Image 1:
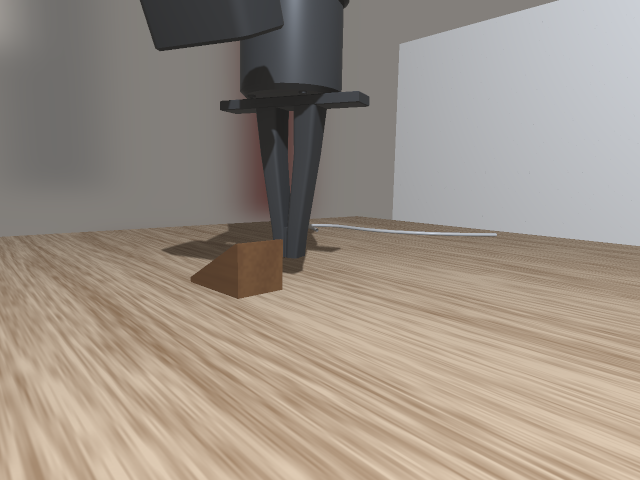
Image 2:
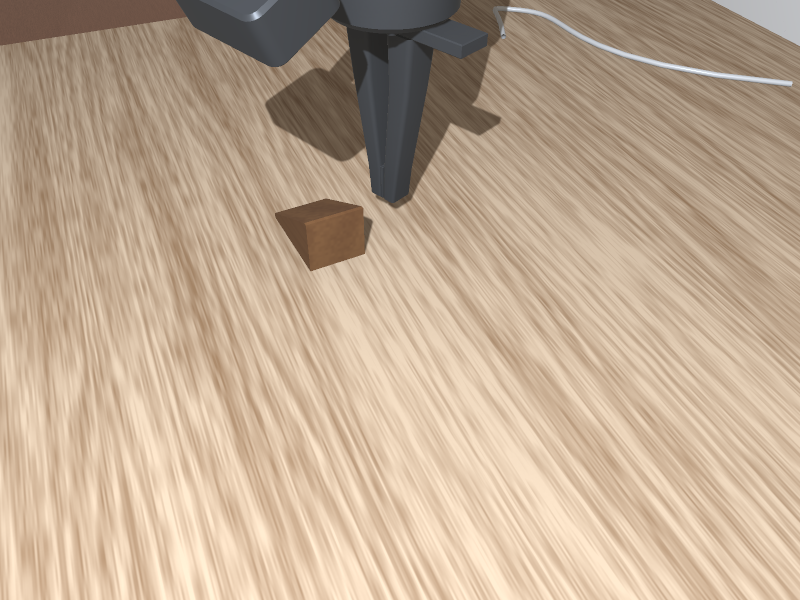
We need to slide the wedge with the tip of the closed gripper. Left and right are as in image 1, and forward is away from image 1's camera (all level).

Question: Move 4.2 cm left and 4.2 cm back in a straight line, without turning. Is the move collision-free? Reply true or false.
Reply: false
